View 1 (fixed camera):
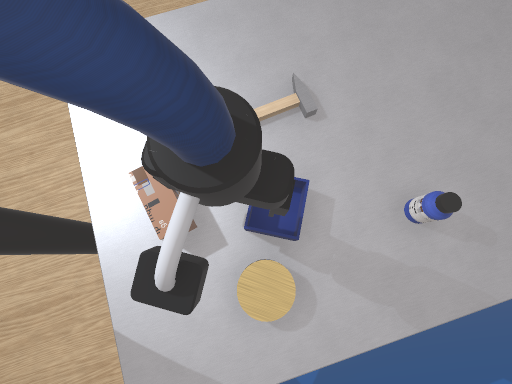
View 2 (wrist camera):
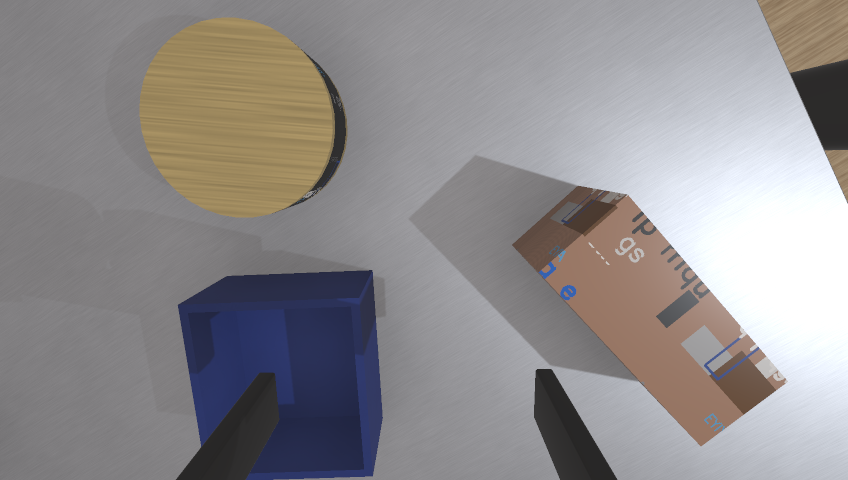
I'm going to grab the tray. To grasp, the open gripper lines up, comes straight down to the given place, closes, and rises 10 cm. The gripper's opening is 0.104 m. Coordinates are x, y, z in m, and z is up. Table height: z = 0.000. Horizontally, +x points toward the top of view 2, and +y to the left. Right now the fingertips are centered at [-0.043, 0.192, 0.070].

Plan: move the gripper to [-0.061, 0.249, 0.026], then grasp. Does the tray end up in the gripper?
Yes

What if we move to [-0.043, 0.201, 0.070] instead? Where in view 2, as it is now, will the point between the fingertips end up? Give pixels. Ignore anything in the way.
[384, 393]

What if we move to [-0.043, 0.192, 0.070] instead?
[405, 393]

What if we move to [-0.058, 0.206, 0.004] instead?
[388, 351]
